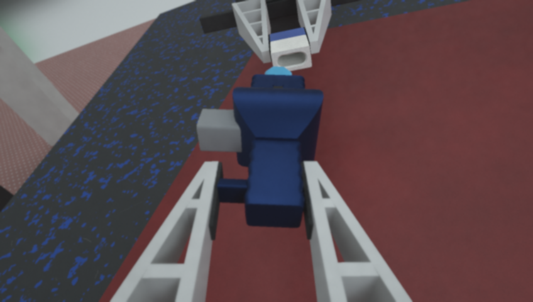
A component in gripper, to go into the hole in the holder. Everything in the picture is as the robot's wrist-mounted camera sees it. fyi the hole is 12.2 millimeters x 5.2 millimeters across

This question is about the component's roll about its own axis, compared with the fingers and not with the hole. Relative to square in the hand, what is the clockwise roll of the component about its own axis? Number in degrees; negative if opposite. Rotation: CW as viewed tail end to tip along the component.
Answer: 0
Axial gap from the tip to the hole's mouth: 7.3 mm
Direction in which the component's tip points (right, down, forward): [0.04, -0.65, 0.76]
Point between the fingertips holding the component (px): [261, 169]
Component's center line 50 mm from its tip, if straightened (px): [286, 145]
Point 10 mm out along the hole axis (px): [293, 70]
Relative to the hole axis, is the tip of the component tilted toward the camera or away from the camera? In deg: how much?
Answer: 0°
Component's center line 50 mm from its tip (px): [275, 147]
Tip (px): [278, 68]
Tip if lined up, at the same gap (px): [293, 67]
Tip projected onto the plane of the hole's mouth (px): [277, 61]
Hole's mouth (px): [291, 60]
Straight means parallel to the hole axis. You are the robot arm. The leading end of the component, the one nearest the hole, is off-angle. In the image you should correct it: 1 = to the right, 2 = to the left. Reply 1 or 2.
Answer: 2
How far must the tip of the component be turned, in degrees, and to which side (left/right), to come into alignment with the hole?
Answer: 3 degrees, left
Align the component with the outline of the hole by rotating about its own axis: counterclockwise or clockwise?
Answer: Counterclockwise
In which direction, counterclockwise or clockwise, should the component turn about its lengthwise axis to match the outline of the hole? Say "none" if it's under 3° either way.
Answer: Counterclockwise
